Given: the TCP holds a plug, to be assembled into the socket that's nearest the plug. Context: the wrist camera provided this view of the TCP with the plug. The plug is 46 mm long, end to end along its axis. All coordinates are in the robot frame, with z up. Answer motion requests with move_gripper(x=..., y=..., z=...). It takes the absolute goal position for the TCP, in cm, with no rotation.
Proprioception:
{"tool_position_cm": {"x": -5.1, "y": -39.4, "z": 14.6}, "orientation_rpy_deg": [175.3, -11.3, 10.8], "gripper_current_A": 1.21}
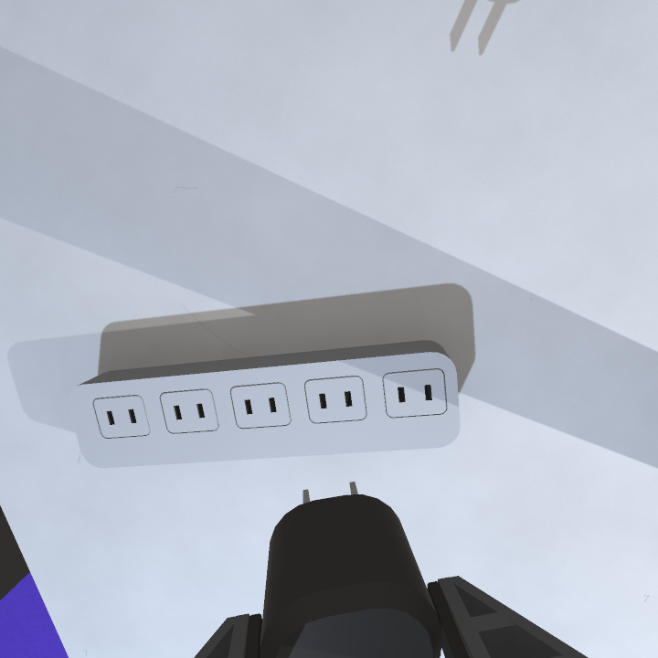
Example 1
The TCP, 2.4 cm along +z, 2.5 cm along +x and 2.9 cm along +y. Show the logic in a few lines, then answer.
Now at {"x": -5.1, "y": -39.4, "z": 14.6}
Move by {"x": 2.5, "y": 2.9, "z": 2.4}
x: -5.1 + 2.5 = -2.6
y: -39.4 + 2.9 = -36.5
z: 14.6 + 2.4 = 17.0
=> move_gripper(x=-2.6, y=-36.5, z=17.0)
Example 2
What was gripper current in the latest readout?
1.21 A
